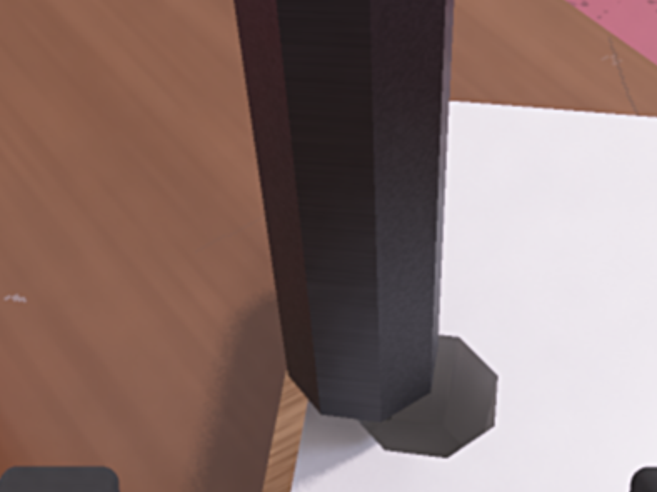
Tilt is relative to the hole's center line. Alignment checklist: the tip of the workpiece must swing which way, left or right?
left
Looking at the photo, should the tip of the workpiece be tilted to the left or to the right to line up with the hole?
To the left.
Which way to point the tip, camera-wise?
Away from the camera.
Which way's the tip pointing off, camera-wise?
Toward the camera.
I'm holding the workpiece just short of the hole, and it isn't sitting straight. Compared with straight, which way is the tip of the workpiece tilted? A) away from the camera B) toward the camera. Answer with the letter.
B
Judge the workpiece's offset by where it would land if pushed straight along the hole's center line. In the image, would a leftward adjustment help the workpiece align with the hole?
No
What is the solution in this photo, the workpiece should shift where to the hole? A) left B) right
B
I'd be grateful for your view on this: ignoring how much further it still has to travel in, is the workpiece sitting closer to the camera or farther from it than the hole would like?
farther
